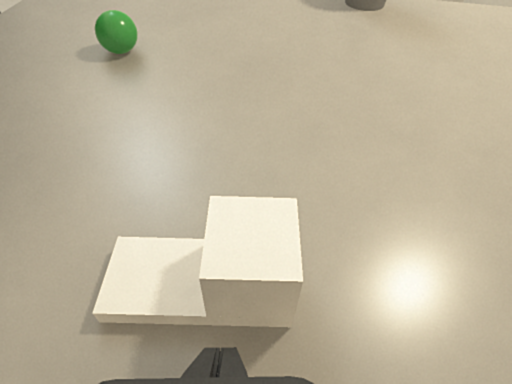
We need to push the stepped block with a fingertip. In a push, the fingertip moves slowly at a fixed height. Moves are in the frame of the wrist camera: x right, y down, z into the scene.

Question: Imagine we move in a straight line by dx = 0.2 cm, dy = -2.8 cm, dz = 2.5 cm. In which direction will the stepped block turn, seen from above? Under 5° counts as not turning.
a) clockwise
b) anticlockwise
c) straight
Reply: c

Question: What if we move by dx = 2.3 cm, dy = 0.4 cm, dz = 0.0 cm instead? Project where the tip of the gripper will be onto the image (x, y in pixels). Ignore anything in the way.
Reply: [274, 363]
